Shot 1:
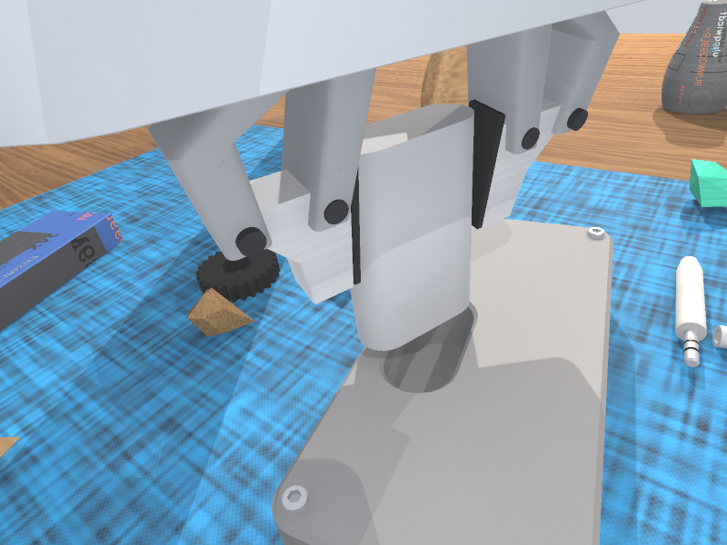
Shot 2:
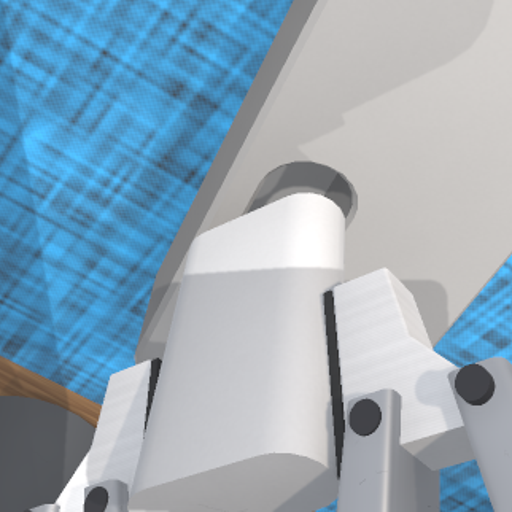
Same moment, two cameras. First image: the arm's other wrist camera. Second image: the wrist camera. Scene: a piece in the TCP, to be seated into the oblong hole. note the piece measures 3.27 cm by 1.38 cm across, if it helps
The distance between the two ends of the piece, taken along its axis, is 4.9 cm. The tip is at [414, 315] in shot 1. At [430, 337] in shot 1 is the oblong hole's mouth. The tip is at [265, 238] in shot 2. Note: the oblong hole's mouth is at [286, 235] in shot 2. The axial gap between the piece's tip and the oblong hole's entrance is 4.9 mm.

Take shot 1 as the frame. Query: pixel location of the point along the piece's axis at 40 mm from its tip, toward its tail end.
[404, 170]
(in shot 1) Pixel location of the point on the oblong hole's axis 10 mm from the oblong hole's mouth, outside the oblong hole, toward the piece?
[429, 307]
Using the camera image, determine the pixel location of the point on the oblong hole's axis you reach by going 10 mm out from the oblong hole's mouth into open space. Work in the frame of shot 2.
[282, 273]
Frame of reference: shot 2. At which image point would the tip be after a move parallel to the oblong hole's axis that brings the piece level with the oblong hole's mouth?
[267, 220]
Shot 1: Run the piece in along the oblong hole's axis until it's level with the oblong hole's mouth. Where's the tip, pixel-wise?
[415, 329]
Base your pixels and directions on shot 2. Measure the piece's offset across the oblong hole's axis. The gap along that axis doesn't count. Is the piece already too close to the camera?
Yes
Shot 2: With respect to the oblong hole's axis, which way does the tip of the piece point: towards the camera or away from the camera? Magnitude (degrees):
towards, 1.2°
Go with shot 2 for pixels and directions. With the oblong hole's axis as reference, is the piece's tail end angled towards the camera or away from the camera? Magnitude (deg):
away, 1.2°
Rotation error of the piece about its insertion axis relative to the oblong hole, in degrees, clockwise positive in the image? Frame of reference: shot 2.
+33.2
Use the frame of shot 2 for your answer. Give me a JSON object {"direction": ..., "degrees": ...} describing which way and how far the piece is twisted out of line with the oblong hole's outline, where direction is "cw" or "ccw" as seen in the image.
{"direction": "cw", "degrees": 33.2}
